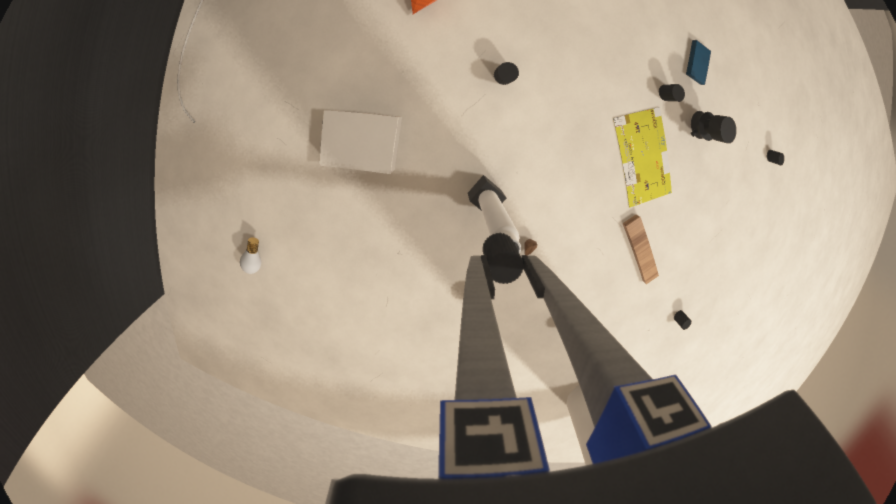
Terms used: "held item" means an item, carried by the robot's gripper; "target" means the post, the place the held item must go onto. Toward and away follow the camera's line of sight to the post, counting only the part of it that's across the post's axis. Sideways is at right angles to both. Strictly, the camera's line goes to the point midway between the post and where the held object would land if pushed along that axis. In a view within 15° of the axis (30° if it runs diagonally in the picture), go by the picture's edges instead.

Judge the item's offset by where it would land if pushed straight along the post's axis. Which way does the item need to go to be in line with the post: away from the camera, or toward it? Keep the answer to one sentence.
It needs to go away from the camera.
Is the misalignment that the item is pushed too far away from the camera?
No
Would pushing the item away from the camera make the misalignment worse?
No
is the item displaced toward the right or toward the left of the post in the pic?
toward the left
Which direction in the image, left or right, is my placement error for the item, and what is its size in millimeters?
Left, 5.1 mm
